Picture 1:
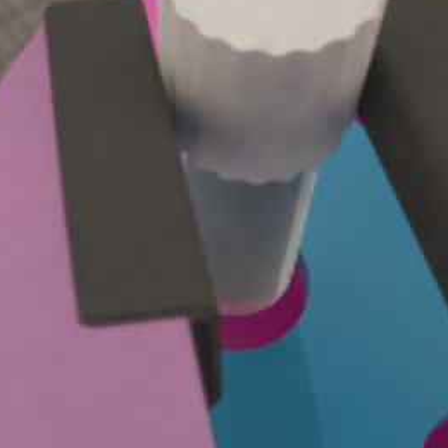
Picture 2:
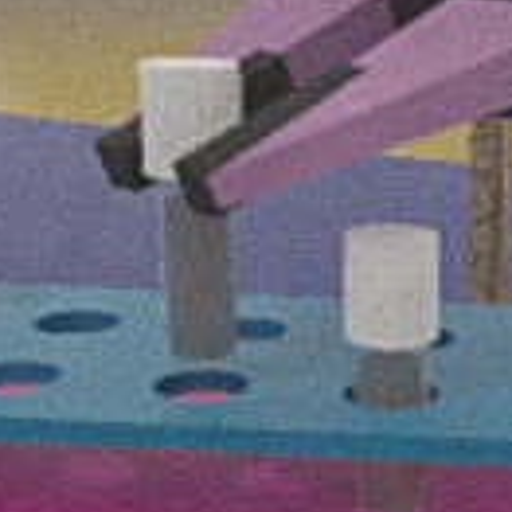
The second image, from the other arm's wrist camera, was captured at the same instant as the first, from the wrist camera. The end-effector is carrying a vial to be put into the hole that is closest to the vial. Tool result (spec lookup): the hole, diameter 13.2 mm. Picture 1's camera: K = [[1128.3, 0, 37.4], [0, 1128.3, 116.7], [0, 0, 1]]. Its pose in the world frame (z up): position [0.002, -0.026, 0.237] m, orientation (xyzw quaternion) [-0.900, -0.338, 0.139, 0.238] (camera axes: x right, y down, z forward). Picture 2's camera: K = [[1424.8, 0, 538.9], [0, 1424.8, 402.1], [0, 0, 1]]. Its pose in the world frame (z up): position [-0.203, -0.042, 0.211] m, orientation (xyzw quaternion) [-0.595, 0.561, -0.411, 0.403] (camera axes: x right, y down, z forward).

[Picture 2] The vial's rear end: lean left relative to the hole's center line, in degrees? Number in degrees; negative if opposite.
0

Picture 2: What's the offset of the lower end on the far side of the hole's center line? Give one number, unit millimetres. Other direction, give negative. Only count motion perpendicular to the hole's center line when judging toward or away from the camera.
-0.1

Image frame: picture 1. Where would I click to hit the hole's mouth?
(232, 278)

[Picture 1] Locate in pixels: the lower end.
(231, 263)

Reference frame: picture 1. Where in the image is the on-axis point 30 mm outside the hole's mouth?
(258, 91)

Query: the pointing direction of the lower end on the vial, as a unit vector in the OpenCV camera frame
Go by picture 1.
[0.09, 0.52, 0.85]

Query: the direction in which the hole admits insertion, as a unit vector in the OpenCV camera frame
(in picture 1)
[0.09, 0.52, 0.85]

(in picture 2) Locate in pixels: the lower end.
(202, 358)

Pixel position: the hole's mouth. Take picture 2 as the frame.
(201, 384)

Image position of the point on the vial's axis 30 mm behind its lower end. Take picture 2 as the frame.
(192, 139)

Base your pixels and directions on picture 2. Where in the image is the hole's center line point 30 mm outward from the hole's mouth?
(191, 168)

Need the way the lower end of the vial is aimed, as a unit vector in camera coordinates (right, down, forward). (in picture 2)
[-0.04, 0.94, 0.34]

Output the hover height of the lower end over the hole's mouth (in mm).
3.8 mm

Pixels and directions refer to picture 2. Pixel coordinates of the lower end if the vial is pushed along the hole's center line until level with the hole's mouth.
(204, 384)

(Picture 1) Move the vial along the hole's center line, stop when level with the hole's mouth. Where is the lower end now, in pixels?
(229, 282)

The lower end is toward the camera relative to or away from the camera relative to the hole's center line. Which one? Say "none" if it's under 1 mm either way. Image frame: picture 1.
none

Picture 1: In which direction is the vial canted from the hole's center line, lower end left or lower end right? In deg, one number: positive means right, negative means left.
0

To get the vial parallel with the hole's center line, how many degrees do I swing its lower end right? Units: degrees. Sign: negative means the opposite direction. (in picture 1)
0
